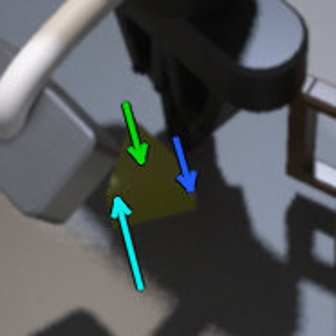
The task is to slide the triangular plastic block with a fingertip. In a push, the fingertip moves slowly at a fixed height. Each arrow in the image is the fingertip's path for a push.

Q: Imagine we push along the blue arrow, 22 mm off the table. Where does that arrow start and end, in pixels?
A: From [176, 139] to [190, 189]

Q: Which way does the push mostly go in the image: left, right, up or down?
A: down

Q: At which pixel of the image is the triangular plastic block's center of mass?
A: [146, 179]

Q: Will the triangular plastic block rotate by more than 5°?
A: Yes.
